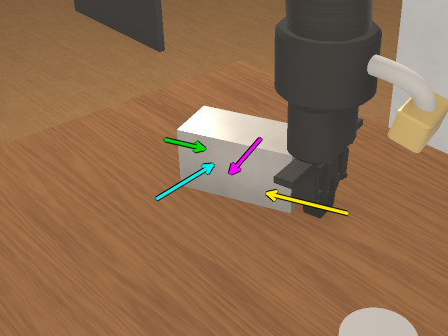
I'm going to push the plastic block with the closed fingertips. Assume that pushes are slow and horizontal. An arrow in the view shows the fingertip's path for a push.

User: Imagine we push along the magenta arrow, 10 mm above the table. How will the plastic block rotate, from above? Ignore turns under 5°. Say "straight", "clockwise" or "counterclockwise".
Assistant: counterclockwise
